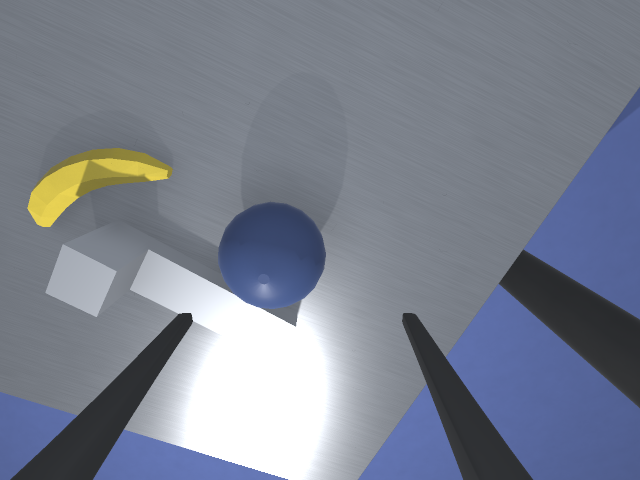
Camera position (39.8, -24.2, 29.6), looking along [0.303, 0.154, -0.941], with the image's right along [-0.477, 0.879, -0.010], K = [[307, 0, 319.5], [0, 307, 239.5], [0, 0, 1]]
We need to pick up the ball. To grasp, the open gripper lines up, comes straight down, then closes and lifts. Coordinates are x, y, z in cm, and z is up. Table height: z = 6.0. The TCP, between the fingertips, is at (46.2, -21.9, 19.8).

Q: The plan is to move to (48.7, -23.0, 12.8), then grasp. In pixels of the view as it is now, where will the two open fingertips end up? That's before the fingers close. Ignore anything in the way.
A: (205, 275) and (335, 275)

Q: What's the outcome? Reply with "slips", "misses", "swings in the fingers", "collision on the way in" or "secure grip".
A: slips

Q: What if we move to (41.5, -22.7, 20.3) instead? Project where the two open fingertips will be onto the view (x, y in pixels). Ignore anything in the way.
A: (211, 205) and (467, 204)

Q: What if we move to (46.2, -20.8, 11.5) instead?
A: (260, 249) and (385, 249)

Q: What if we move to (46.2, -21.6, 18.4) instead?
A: (212, 301) and (400, 301)

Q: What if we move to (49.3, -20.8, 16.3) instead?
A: (218, 332) and (369, 333)

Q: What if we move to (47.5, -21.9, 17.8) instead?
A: (199, 315) and (375, 315)

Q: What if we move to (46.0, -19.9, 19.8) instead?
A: (242, 335) and (448, 335)

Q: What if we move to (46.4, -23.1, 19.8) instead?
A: (160, 309) and (372, 309)

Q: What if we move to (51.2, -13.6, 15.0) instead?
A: (321, 390) and (451, 390)
